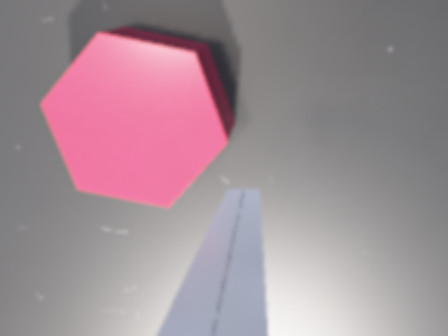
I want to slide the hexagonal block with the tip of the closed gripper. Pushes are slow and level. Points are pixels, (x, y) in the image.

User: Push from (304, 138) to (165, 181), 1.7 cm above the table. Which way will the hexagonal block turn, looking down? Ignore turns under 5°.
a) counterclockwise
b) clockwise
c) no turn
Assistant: b
